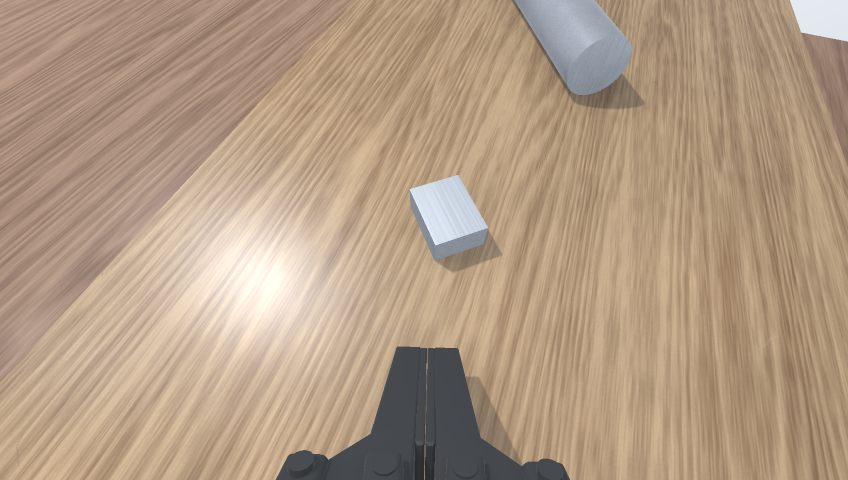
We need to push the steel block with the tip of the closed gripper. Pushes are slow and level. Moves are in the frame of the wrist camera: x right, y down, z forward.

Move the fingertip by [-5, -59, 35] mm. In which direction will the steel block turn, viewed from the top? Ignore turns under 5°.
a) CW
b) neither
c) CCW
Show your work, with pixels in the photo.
The push goes from [426, 370] to [414, 196].
In the photo, it goes mostly up.
The center of mass is at [446, 216].
The push's line passes left of the center of mass.
Pushing up, left of the center of mass, turns it clockwise.
Answer: a
